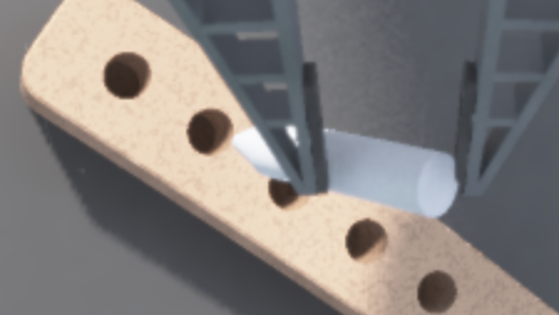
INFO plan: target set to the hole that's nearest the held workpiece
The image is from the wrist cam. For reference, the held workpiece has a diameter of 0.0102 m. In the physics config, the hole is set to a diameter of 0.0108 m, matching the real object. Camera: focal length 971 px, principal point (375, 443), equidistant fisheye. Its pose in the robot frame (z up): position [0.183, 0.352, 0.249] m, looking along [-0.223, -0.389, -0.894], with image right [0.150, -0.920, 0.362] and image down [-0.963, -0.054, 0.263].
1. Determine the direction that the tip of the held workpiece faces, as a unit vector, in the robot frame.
[0.09, 0.49, -0.86]

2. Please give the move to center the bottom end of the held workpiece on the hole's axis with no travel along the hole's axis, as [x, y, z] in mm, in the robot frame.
[4.0, -3.0, 0.0]

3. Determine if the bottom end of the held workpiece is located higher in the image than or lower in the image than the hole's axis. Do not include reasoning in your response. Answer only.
lower

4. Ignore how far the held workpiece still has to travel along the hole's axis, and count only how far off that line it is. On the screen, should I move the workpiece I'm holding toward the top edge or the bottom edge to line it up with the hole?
top

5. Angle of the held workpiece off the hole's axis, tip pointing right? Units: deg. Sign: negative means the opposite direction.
-28

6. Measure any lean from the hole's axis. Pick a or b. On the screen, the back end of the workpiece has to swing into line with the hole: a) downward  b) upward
b

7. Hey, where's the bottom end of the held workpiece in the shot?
(237, 141)

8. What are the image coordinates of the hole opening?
(210, 131)

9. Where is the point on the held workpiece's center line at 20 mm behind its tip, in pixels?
(316, 157)

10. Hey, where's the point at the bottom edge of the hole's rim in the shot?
(210, 155)

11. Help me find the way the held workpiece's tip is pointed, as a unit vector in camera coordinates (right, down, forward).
[-0.75, -0.34, 0.56]

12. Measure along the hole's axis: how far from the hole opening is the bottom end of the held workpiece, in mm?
Unclear from nearly end-on: roughly 25 to 49 mm. A look from the side would help.

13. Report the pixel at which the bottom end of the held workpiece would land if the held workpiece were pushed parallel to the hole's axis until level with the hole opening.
(195, 147)

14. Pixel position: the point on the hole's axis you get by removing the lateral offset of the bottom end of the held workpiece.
(256, 122)
